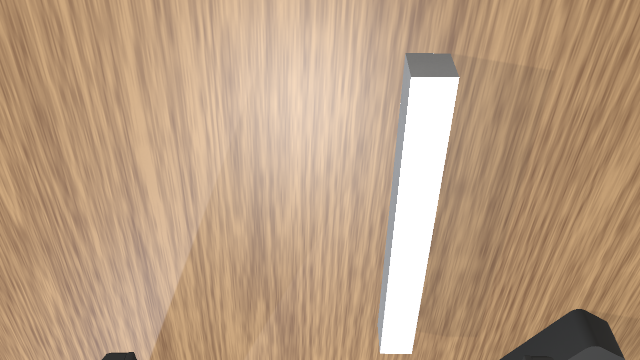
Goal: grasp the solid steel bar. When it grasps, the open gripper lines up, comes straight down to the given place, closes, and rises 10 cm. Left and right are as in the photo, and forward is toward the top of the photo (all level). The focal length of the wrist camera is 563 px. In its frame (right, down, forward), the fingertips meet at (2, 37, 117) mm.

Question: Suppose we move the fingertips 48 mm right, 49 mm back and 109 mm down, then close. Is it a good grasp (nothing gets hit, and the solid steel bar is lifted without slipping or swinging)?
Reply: Yes.

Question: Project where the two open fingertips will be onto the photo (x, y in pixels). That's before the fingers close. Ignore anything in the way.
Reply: (347, 201) and (541, 202)

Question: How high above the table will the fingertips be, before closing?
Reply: 12 mm

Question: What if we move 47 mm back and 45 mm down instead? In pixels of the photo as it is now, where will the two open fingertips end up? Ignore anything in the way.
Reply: (204, 322) and (451, 324)

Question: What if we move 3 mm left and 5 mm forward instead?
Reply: (116, 342) and (511, 345)
